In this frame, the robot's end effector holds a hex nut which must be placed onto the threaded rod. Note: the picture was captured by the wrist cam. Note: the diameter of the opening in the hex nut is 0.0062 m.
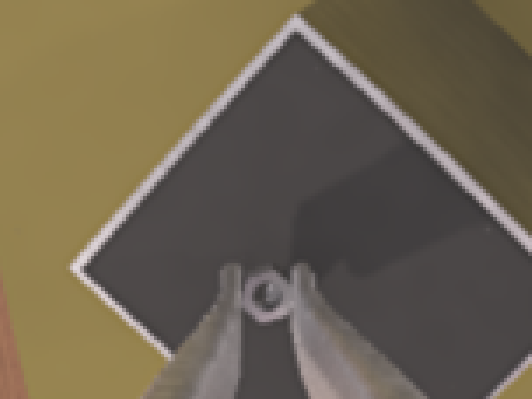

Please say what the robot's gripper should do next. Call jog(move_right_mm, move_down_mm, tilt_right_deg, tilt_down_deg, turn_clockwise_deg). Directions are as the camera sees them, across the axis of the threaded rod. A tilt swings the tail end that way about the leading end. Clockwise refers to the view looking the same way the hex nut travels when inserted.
jog(2.9, 2.0, -9, -6, 0)
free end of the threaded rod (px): (281, 296)
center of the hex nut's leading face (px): (265, 288)
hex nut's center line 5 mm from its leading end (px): (267, 296)
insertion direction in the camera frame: [0.11, -0.21, 0.97]
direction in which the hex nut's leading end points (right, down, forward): [-0.05, -0.31, 0.95]
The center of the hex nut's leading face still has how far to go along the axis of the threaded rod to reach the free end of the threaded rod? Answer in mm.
Can't tell exactly from nearly end-on: about 0 to 7 mm. A side view would help.
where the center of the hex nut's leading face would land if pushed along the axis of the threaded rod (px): (267, 286)
